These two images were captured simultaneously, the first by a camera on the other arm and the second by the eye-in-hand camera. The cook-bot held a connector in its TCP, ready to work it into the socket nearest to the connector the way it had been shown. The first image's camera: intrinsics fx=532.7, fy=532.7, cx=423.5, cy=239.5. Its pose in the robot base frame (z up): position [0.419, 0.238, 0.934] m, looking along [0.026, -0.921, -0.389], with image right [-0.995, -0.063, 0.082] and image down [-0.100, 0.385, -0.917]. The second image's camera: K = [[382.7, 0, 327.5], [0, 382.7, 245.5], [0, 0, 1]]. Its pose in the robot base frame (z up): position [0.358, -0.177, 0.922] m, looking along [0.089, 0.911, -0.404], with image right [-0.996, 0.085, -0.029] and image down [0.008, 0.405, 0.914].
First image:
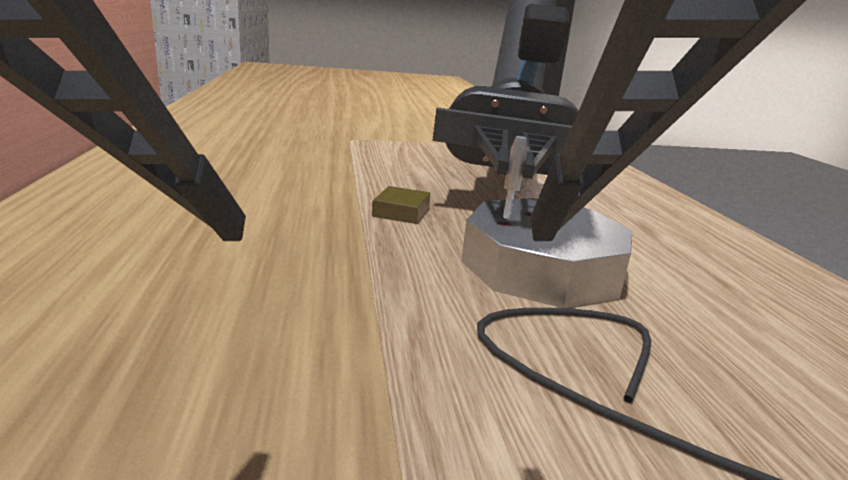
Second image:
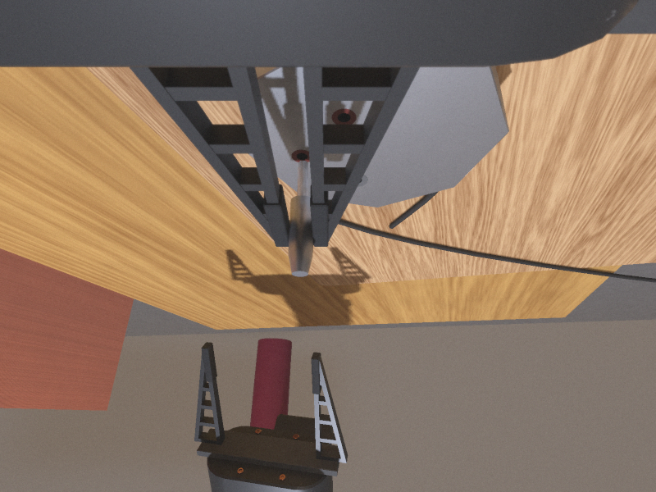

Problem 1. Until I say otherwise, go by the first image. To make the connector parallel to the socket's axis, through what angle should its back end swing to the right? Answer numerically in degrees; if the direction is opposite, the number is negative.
-2
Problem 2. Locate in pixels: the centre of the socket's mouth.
(504, 223)
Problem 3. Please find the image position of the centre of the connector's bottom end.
(506, 218)
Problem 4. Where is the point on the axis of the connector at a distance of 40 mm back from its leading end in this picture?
(518, 150)
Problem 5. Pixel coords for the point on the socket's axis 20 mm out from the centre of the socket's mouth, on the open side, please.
(509, 190)
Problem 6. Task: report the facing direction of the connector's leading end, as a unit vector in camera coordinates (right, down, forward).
[-0.11, 0.91, 0.39]
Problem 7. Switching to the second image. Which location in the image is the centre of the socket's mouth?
(302, 156)
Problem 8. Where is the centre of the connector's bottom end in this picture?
(303, 162)
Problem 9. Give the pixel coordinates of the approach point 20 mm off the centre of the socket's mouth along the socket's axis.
(299, 199)
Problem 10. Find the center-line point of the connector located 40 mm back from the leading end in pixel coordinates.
(300, 255)
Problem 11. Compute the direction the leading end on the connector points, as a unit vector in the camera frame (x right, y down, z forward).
[0.00, -0.91, 0.41]
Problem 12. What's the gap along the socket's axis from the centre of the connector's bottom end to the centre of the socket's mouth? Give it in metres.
0.003 m
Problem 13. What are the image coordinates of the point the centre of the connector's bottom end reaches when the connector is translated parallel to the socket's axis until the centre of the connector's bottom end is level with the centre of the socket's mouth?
(303, 155)
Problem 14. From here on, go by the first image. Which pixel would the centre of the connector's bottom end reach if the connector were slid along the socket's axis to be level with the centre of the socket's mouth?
(505, 223)
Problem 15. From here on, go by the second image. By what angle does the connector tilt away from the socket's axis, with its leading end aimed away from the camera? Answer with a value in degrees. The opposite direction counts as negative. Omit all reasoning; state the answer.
0
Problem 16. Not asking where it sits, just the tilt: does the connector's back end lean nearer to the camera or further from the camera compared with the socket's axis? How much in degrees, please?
0°
